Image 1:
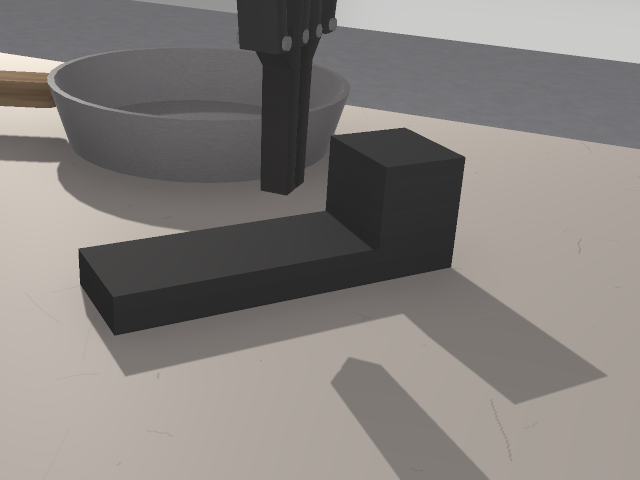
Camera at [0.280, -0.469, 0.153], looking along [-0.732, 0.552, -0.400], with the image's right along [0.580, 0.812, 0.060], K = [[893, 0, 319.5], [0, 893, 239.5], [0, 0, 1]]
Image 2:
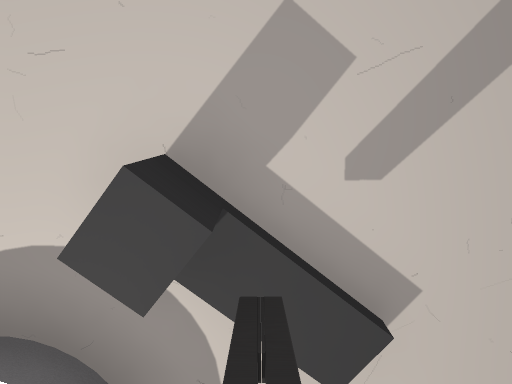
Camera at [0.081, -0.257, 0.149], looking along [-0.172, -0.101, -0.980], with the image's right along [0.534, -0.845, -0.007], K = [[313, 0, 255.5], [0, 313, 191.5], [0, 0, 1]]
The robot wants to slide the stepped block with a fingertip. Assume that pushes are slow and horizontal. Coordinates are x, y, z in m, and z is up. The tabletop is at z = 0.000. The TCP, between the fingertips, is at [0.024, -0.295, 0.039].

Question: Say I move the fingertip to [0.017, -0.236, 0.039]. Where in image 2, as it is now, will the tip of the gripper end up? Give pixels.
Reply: [118, 245]

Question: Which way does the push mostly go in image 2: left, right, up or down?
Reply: left

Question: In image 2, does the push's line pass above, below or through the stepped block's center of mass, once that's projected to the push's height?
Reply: Through it

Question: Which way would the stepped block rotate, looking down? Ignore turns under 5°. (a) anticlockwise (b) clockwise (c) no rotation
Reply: c
